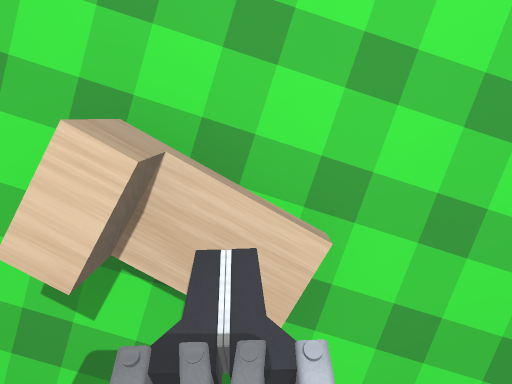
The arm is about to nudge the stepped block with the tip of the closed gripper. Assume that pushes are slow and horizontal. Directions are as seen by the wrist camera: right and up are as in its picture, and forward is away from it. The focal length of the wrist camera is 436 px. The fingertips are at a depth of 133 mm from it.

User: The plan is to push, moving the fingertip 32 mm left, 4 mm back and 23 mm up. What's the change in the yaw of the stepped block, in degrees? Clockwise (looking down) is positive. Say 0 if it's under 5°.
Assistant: 0

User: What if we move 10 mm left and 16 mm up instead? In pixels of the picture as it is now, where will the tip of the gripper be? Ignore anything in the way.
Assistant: (195, 215)

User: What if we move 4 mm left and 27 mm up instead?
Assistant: (215, 177)
